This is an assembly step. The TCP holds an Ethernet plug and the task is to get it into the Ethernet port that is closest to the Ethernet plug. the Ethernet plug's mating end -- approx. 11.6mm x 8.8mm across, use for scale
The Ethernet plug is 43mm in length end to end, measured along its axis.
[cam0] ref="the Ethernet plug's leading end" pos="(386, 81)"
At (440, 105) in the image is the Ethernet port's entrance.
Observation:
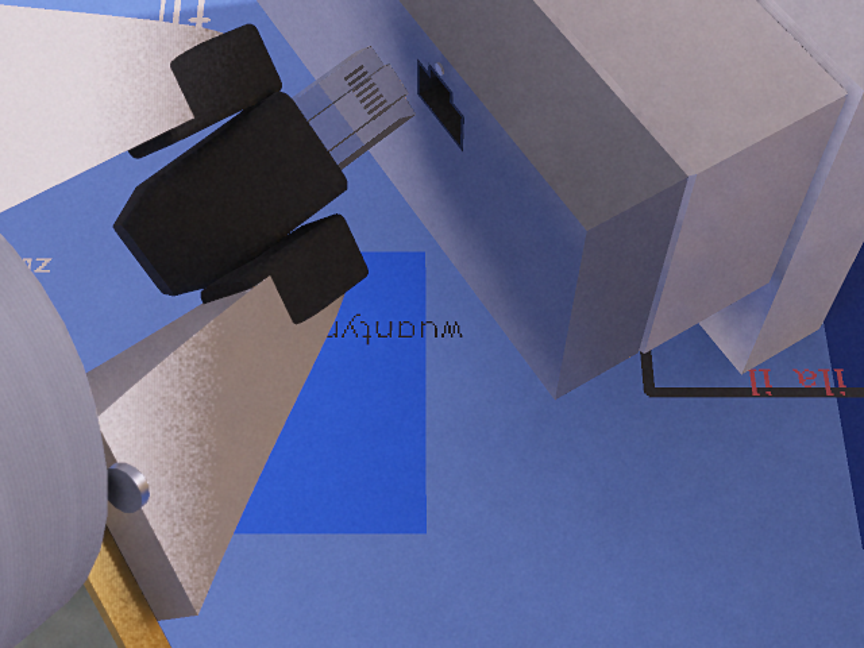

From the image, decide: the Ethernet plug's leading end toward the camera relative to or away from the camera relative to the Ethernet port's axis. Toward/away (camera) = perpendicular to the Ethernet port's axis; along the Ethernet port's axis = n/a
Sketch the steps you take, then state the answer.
Tip at (386, 81), Ethernet port at (440, 105)
Gap along the axis ≈ 10.5 mm
Pushed straight in, it lands at (448, 52)
Its miss has a component of 29.6 px toward the camera
Scale that way ≈ 2.36 px/mm
Offset = 29.6 / 2.36 = 12.5 mm
Answer: toward

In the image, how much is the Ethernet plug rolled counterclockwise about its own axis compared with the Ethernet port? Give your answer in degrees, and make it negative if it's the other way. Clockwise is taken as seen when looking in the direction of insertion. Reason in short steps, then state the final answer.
Across its tip, its midline runs from (364, 47) to (409, 115)
Matched to the Ethernet port, that would run from (361, 58) to (412, 105)
So it's rolled about 39° clockwise
Answer: -39

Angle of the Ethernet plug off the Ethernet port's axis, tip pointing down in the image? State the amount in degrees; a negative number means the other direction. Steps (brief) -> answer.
Tip at (386, 81)
30 mm back along its center line: (221, 203)
If it were straight, that would be at (200, 170)
The difference has a component of 39.0 px down in the image
At about 7.33 px/mm, that's 39.0 / 7.33 = 5.3 mm
Its rear end leans asin(5.3 / 30) = 10° that way, so its tip points up in the image
Answer: -10

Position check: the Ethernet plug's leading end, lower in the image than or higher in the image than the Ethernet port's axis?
higher

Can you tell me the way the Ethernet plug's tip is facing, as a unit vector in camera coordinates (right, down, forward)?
[0.75, -0.60, 0.26]

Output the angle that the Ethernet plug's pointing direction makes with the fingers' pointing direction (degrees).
37°

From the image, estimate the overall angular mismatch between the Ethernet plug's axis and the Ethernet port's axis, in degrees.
10°
